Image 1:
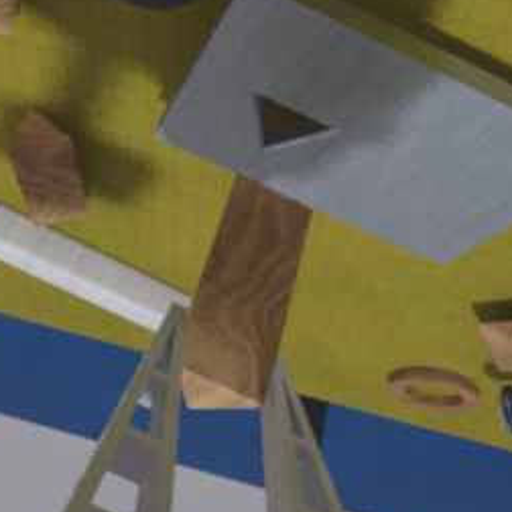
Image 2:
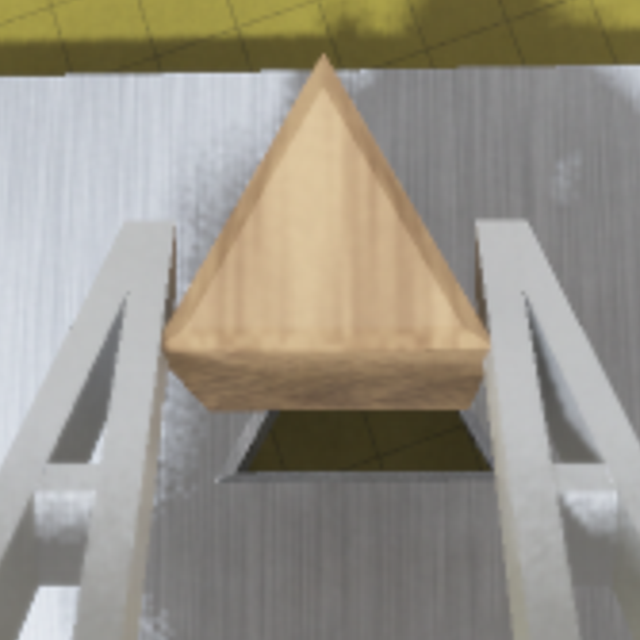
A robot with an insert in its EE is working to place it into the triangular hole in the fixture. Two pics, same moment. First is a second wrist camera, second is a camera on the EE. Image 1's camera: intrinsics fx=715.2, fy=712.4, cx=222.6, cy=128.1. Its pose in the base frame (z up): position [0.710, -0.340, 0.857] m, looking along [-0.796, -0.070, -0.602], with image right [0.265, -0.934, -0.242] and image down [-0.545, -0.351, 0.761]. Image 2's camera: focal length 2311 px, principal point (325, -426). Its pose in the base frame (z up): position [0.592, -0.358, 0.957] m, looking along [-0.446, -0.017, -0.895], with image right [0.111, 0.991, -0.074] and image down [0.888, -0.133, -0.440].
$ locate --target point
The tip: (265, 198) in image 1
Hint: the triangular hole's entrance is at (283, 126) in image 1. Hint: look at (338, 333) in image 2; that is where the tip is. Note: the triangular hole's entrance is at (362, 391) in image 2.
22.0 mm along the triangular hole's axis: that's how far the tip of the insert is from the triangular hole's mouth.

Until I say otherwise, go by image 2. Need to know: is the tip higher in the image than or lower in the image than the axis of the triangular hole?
Higher
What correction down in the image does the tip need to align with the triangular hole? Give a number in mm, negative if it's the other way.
1.9
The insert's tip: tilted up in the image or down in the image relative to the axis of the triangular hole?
Up
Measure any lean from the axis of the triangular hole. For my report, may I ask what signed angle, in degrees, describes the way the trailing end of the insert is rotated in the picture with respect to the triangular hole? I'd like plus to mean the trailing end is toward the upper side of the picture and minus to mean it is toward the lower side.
-2.3°
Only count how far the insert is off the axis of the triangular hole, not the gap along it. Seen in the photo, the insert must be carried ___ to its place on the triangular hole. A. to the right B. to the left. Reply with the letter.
A
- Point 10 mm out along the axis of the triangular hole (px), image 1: (276, 156)
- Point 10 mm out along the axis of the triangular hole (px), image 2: (355, 376)
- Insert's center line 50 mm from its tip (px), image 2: (324, 247)
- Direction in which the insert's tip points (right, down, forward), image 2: [0.02, 0.41, 0.91]
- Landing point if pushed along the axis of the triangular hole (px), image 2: (355, 369)
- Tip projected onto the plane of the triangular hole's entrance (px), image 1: (282, 131)
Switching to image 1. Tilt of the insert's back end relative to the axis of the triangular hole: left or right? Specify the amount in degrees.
Left, 2.1 deg
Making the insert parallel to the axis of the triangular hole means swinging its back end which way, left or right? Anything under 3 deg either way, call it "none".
none
